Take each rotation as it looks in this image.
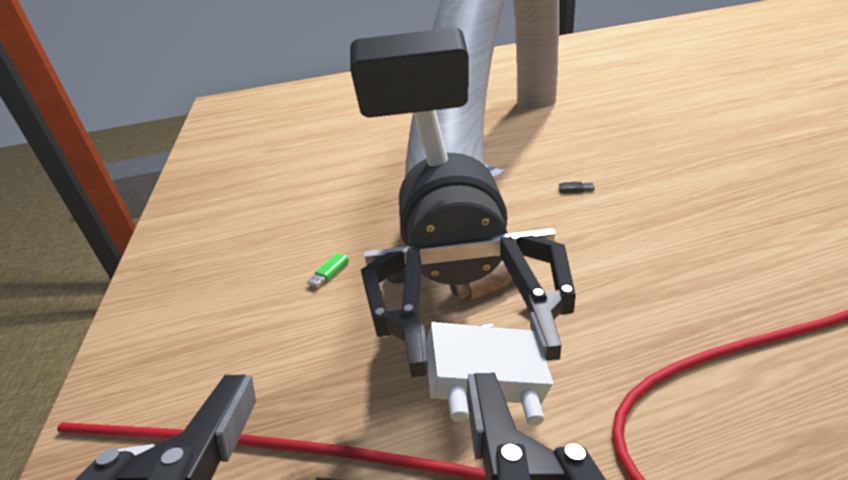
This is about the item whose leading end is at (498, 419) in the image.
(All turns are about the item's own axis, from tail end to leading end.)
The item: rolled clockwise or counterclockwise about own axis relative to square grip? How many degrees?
Clockwise, 17°
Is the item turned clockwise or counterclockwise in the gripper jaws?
Clockwise
